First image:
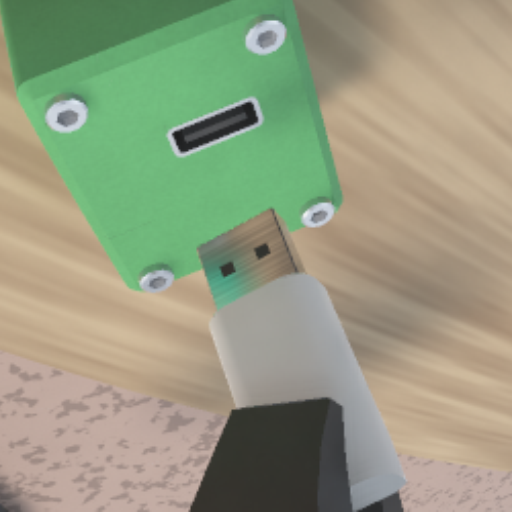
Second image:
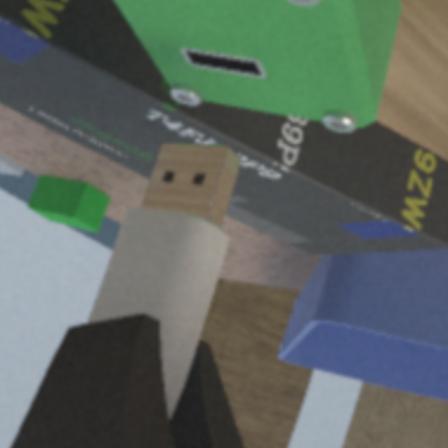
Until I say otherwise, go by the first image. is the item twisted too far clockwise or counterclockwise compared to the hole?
counterclockwise
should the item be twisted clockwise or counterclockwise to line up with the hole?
clockwise
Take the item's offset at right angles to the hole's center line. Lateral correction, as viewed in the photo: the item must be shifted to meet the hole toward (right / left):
Right
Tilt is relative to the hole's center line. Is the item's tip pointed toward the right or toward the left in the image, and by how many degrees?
Toward the right, 3°
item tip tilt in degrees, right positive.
3
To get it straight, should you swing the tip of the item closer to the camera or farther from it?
farther
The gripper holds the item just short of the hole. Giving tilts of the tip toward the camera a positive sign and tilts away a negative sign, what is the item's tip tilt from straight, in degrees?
+3°
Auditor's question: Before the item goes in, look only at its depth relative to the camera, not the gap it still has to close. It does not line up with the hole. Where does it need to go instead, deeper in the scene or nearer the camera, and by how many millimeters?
Nearer the camera, 4 mm
